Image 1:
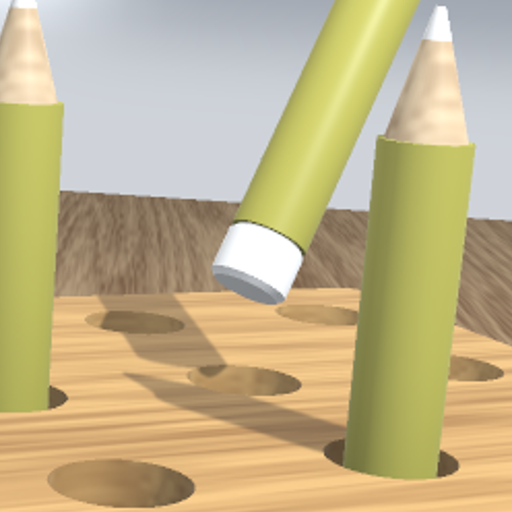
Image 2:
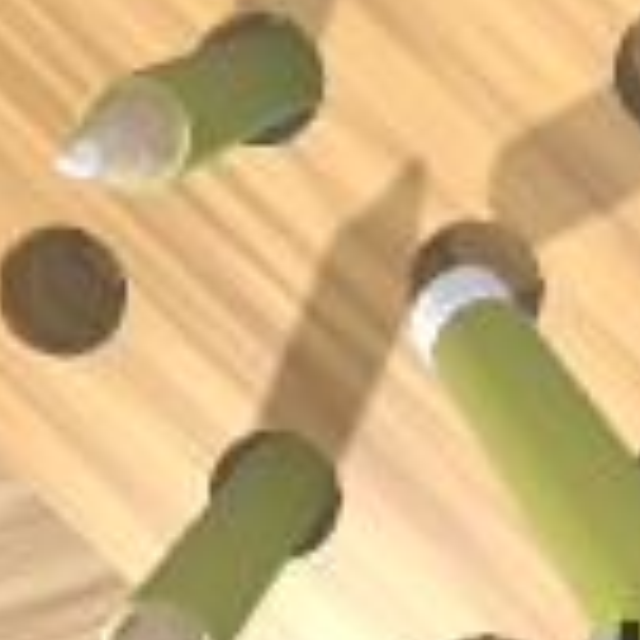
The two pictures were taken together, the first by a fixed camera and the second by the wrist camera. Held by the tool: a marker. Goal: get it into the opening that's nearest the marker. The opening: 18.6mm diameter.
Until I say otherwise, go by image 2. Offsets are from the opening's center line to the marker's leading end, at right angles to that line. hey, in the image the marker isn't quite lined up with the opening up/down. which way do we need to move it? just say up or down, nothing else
down

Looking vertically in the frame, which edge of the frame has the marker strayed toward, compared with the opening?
The top edge

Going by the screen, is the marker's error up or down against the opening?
The error is up on the screen.

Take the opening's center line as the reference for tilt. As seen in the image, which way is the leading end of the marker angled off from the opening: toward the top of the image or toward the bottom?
top

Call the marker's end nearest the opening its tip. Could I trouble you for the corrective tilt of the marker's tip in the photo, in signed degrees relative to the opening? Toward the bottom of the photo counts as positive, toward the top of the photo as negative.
+12°

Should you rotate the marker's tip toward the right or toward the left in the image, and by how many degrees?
Toward the right, 28°

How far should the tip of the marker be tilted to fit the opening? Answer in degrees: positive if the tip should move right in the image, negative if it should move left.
+28°
